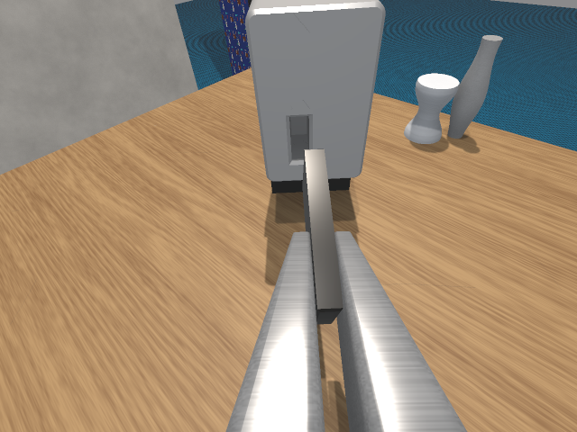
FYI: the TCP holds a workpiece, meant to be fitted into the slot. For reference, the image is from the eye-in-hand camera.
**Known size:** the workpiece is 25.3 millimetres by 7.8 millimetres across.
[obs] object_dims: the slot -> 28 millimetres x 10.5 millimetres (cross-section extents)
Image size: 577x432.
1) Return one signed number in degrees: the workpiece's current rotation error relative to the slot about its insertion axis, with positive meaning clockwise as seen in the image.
2
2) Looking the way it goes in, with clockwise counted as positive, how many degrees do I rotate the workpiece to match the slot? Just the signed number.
-2
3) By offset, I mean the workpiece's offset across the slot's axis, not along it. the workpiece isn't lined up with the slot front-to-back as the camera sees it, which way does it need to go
back, away from the camera
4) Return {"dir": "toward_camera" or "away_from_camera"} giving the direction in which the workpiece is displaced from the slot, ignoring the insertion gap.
{"dir": "toward_camera"}
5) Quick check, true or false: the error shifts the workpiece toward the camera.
True
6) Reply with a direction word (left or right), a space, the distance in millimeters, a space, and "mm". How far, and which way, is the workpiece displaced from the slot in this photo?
right 5.0 mm
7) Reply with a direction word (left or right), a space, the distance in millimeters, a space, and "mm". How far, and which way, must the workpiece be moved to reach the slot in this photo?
left 5.0 mm
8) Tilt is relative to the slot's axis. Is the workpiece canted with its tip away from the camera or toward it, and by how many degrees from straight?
Tip toward the camera, 16°
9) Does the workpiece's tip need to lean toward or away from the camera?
It needs to lean away from the camera.
